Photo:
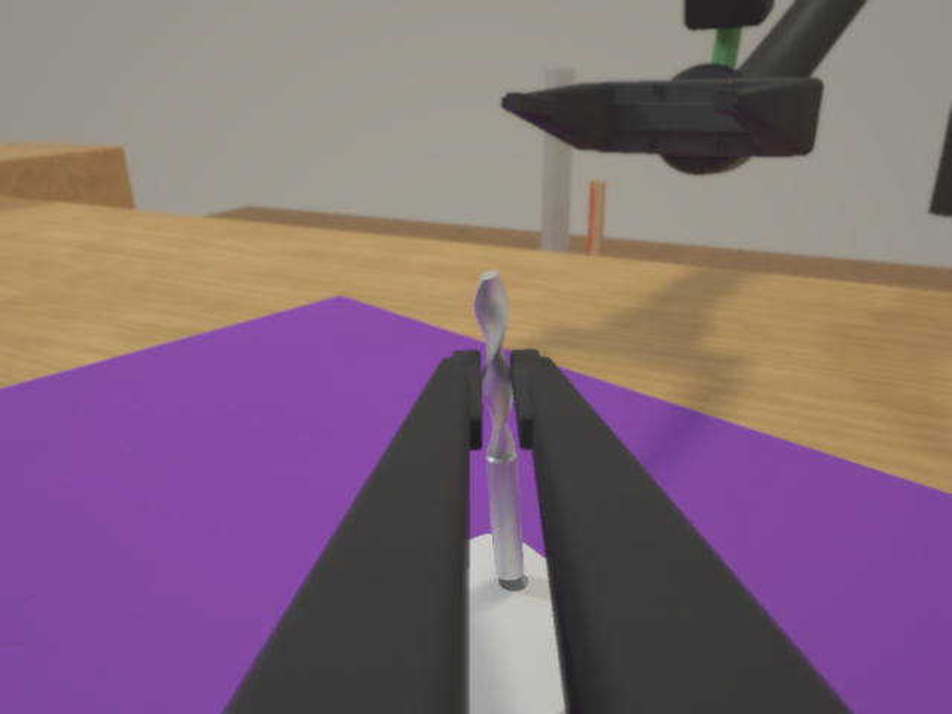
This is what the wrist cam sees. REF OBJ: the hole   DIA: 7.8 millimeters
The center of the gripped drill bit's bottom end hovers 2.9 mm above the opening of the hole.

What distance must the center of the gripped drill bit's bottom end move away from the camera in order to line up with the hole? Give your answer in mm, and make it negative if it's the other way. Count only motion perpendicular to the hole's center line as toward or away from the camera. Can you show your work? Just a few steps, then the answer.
Leading end at (509,572), hole at (513,580)
Gap along the axis ≈ 2.9 mm
Pushed straight in, it lands at (509,581)
Its miss has a component of 1.1 px closer to the camera
Scale that way ≈ 2.63 px/mm
Offset = 1.1 / 2.63 = 0.4 mm
Answer: 0.4
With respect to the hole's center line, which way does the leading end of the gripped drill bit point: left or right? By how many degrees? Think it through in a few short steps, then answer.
Leading end at (509,572)
50 mm back along its center line: (497,397)
If it were straight, that would be at (511,397)
The difference has a component of 13.5 px left
At about 4.36 px/mm, that's 13.5 / 4.36 = 3.1 mm
Its tail end leans asin(3.1 / 50) = 4° that way, so its leading end points right
Answer: 4° right
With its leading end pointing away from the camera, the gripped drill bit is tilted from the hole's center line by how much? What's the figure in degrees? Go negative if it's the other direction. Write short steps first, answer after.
Leading end at (509,572)
50 mm back along its center line: (497,397)
If it were straight, that would be at (511,397)
The difference has a component of 0.3 px closer to the camera
At about 1.9 px/mm, that's 0.3 / 1.9 = 0.2 mm
Its tail end leans asin(0.2 / 50) = 0° that way
Answer: 0
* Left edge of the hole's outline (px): (498,580)
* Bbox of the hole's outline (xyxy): [498, 570, 528, 591]
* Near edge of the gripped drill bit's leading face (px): (509,580)
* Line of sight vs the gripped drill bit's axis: 50°
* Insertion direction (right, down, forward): [0.01, 0.92, 0.38]
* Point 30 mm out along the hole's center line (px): (514,481)
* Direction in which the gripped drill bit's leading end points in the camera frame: [0.07, 0.92, 0.38]
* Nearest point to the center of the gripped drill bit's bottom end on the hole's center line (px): (513,571)
